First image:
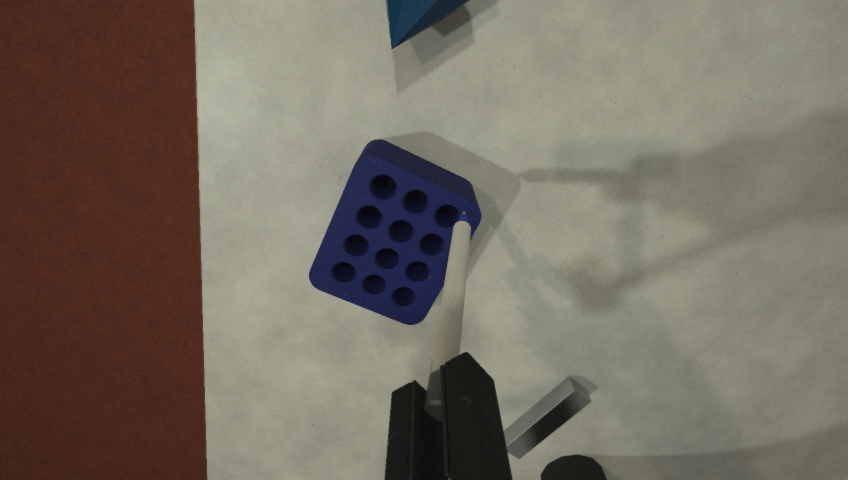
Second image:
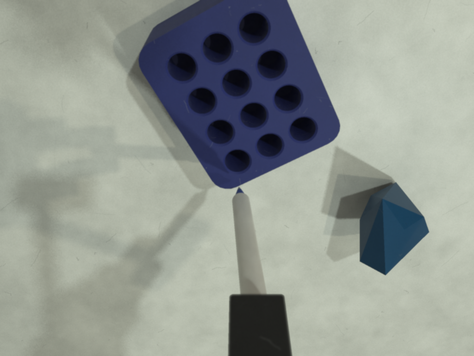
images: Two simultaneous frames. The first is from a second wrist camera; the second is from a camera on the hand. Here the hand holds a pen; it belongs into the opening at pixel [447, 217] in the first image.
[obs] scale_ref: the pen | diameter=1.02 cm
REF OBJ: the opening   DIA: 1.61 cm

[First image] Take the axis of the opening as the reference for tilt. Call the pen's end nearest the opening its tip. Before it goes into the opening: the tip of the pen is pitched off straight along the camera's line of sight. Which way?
Toward the lens
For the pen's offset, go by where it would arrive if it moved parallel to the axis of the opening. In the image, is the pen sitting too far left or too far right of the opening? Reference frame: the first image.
Right
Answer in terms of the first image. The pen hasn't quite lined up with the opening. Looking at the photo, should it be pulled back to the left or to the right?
It should be pulled back to the left.
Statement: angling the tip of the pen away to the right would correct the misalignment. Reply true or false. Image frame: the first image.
false
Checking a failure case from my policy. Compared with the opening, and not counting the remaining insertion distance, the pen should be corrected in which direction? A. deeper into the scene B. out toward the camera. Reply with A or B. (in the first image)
A
